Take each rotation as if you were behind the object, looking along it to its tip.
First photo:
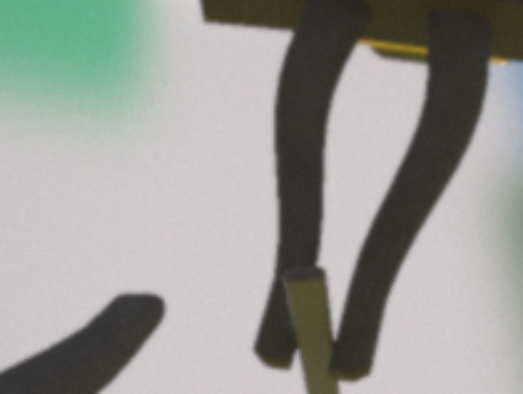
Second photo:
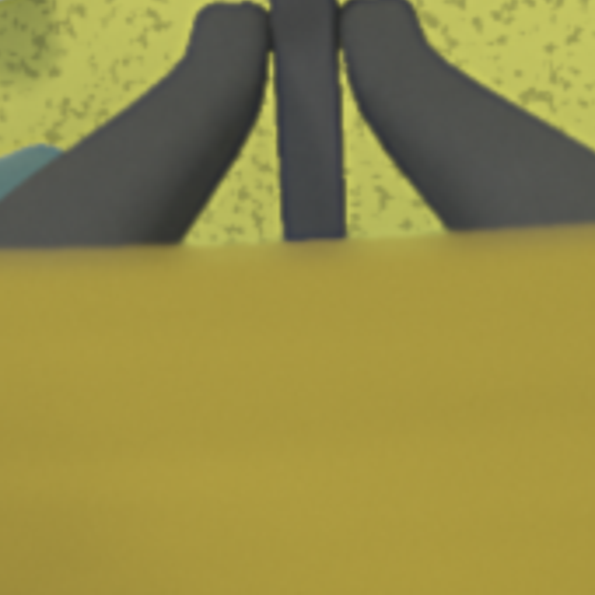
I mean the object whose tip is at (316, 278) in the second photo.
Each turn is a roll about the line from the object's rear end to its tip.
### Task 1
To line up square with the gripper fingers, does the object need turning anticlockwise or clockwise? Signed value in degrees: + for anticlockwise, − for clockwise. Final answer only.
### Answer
17.6
